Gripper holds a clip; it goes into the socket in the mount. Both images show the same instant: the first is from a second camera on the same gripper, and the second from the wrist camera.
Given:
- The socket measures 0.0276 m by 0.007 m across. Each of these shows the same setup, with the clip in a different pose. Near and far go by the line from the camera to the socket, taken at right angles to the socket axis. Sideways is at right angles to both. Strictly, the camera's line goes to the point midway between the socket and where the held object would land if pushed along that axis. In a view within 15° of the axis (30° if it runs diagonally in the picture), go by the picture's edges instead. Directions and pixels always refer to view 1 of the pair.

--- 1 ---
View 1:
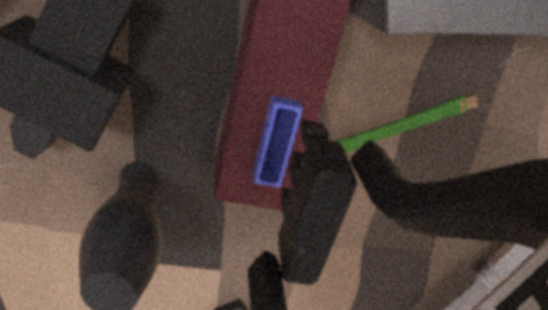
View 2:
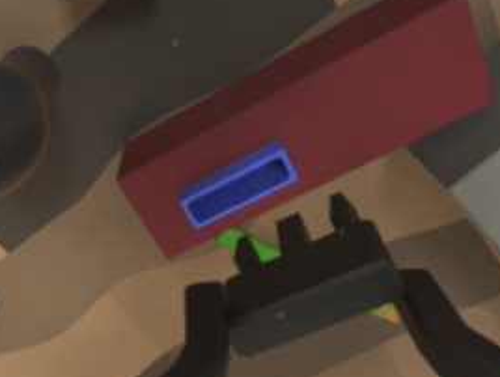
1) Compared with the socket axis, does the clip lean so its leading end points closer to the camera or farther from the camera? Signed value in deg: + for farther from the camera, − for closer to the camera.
-1.8
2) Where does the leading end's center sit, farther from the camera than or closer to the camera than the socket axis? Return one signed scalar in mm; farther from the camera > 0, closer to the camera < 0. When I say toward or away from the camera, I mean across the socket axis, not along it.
-8.5
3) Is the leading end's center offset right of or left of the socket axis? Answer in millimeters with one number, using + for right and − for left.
+5.4
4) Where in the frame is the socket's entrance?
[277, 147]

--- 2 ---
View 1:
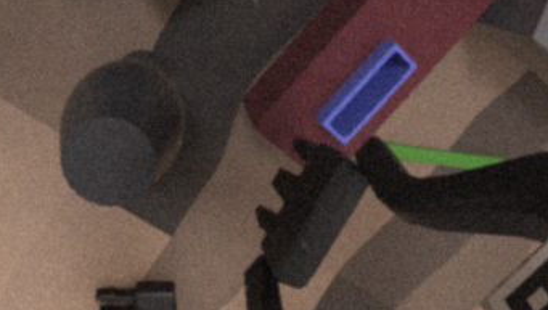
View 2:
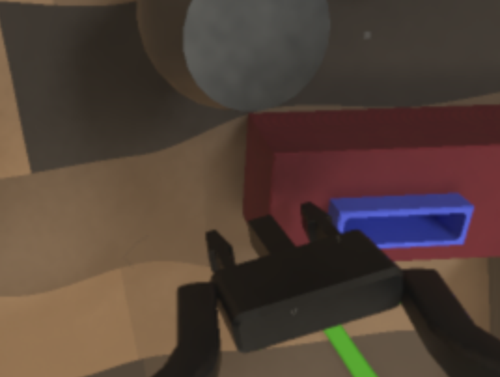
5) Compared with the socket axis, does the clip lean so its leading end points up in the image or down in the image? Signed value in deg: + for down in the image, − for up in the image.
+5.5
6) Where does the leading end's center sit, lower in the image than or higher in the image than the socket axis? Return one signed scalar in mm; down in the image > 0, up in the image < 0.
+23.9
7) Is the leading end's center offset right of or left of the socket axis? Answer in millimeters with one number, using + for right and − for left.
-22.8
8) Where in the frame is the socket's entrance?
[370, 95]
